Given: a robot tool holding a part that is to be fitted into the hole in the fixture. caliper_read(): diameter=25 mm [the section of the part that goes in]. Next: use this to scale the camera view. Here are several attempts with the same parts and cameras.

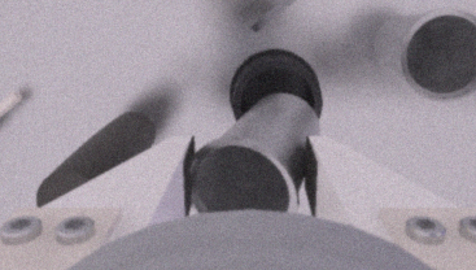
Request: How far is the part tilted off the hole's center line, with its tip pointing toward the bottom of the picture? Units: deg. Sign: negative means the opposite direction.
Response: -9
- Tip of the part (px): (284, 127)

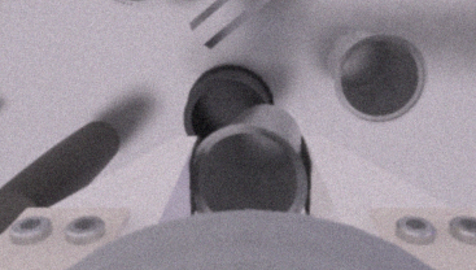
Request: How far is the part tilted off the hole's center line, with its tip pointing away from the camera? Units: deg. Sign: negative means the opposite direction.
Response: +2
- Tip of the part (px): (265, 139)

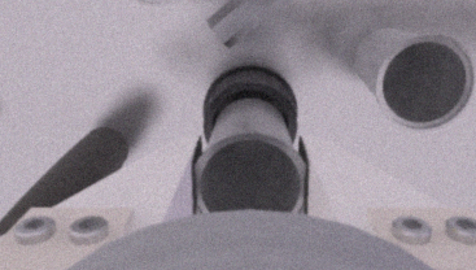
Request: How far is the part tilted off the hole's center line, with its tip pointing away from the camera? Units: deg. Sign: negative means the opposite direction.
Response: 0
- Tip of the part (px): (250, 132)

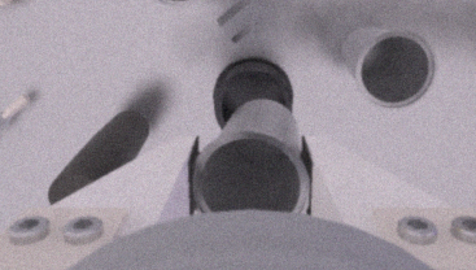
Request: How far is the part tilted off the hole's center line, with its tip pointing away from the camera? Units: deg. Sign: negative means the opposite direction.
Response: +1
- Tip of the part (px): (262, 134)

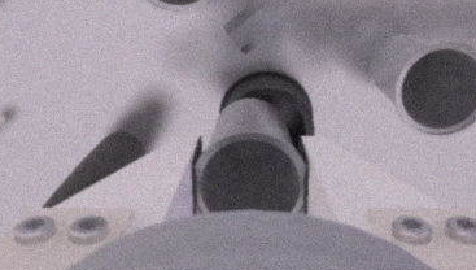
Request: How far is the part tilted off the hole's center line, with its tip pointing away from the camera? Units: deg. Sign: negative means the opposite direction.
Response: 0
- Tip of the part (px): (250, 132)

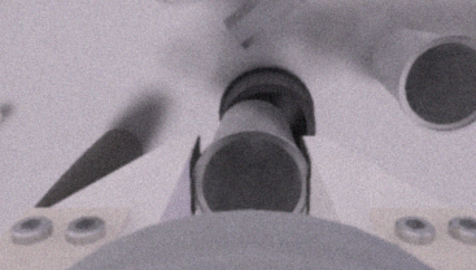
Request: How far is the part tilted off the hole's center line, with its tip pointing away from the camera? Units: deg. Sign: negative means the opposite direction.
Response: +1
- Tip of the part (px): (253, 134)

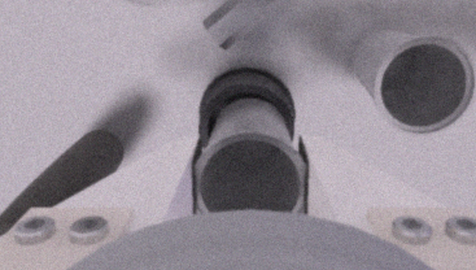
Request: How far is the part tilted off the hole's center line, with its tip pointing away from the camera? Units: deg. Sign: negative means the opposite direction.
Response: 0
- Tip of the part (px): (250, 132)

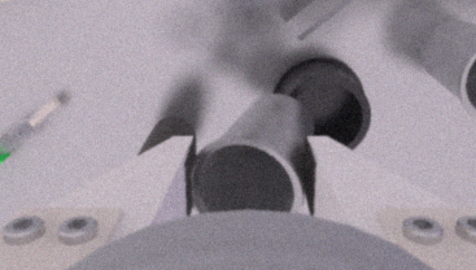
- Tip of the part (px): (278, 128)
